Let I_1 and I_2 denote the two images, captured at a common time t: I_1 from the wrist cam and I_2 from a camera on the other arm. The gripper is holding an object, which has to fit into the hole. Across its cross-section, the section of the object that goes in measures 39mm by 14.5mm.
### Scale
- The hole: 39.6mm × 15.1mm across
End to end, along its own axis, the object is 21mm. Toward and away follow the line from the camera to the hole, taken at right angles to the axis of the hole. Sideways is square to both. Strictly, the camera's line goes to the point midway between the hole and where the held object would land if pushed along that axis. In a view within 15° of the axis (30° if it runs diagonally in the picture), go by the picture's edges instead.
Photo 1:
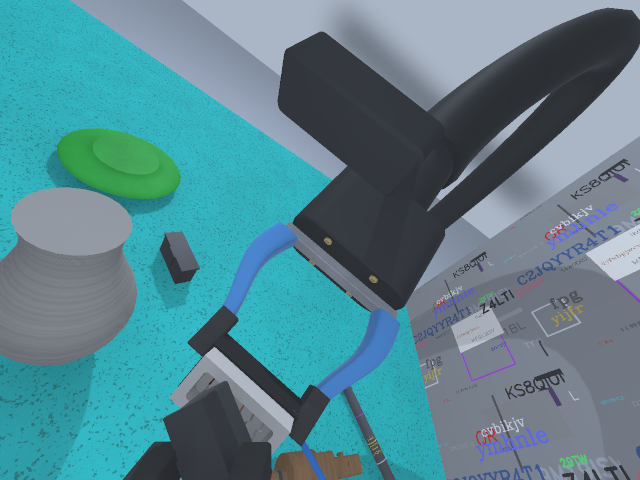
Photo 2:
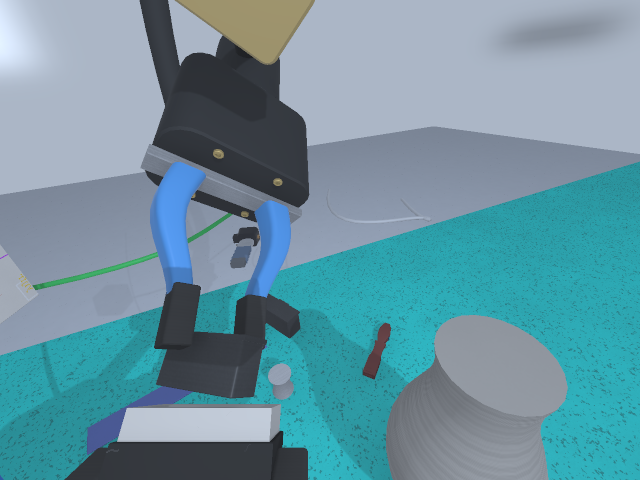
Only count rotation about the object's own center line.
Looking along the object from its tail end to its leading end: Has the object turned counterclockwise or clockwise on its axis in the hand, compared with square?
Counterclockwise

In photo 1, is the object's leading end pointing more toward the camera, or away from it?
Away

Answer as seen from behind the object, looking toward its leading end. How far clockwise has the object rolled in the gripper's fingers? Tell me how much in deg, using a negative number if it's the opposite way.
-26

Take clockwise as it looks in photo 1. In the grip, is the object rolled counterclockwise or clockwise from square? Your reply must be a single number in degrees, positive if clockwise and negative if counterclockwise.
-26

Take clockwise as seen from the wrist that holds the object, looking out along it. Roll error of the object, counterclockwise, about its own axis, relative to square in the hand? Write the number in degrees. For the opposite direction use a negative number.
+26
